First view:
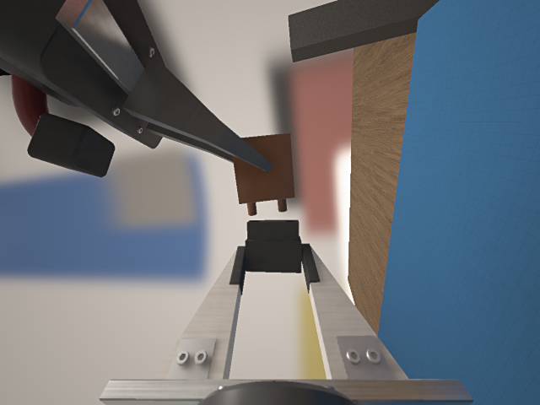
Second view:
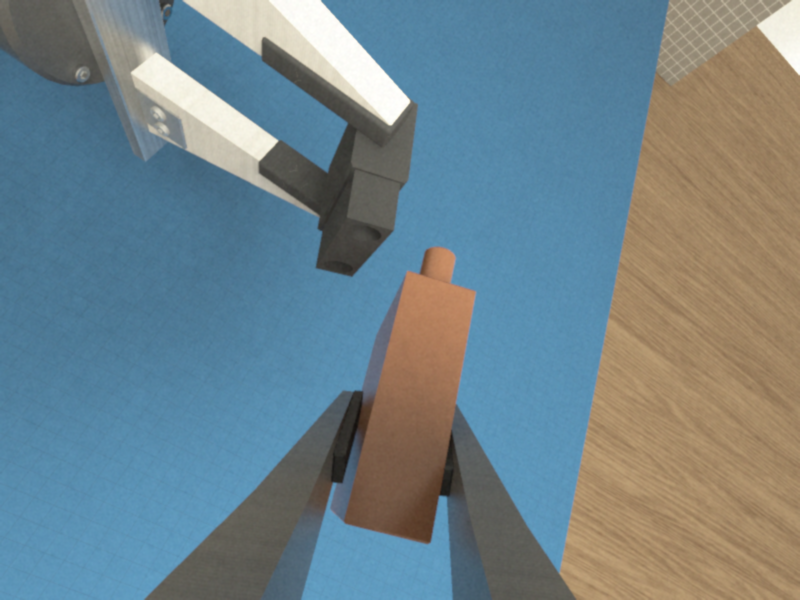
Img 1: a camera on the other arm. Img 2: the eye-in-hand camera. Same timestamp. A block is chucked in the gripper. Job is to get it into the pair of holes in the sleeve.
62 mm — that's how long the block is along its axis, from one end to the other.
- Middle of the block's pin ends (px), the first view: [267, 213]
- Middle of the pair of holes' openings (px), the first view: [273, 221]
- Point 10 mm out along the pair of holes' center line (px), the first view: [272, 207]
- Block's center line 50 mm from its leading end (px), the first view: [261, 152]
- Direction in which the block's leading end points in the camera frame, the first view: [0.11, 0.97, 0.23]
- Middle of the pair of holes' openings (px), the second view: [349, 251]
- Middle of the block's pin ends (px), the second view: [427, 276]
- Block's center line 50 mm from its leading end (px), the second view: [382, 467]
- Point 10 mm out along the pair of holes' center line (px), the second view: [344, 286]
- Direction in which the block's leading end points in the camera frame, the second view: [0.22, -0.89, 0.40]
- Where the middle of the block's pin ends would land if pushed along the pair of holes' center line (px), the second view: [428, 262]
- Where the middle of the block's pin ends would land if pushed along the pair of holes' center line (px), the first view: [267, 217]

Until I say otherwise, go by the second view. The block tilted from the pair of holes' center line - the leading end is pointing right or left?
Right

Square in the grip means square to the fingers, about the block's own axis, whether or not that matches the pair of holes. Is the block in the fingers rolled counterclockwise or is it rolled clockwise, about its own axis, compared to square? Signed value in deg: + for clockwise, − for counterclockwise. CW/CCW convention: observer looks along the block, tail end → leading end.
9

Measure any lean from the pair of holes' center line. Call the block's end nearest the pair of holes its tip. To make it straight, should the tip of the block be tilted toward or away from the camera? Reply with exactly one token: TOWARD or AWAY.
TOWARD

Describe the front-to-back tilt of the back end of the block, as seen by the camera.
Leaning toward the camera

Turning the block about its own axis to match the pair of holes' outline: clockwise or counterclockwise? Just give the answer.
Clockwise

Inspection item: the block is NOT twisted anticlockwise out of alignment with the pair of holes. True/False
False

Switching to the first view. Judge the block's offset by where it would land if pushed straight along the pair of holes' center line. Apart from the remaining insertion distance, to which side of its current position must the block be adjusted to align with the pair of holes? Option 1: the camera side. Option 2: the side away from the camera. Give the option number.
1

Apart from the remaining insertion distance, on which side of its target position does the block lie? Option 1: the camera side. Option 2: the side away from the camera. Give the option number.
2
